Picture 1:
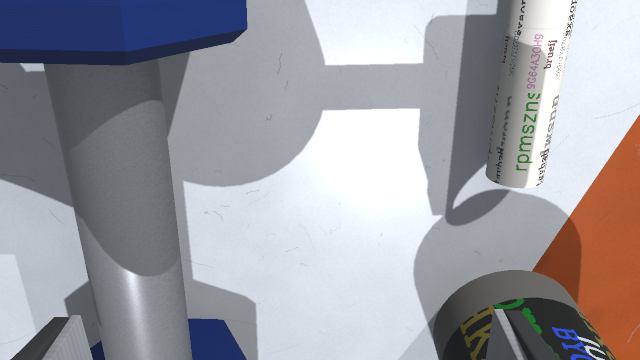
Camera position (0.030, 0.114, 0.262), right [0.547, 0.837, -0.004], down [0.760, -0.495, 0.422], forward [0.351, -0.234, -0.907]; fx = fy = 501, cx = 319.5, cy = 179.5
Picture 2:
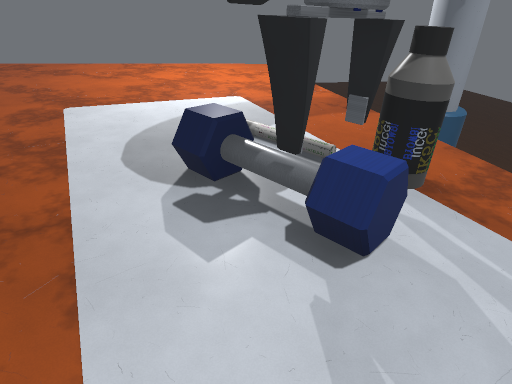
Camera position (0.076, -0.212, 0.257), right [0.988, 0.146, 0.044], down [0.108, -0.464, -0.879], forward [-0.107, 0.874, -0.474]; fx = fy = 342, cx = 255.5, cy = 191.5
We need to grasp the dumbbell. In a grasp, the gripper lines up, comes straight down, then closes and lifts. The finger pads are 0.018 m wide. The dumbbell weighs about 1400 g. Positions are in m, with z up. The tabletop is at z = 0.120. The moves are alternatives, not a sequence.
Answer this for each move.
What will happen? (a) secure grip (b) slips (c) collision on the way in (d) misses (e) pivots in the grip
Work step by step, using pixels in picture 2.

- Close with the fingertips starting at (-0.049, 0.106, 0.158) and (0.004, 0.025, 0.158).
Open fingertips: (173, 116) and (202, 151)
Their height above the table: 0.038 m
Way in: clear.
The fingers overlap it by 0.019 m from their tips.
They meet a corner or a slope.
That's too steep for friction to hold.
Answer: b

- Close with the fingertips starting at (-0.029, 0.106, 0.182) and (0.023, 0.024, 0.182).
Open fingertips: (191, 94) and (226, 123)
Their height above the table: 0.062 m
Way in: clear.
Between the pads: nothing. They close 0.005 m short of it.
Answer: d

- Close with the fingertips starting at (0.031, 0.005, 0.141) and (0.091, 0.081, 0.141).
Open fingertips: (230, 186) and (313, 155)
Their height above the table: 0.021 m
Way in: clear.
The fingers overlap it by 0.019 m from their tips.
Width at the pads: 0.023 m
Once gripped, the pads press on it head-on.
Weight: about 1400 g
Center of mass: (274, 165), 0.005 m horizontally from the middle of where it's gripped
The pads can hold that.
Answer: a
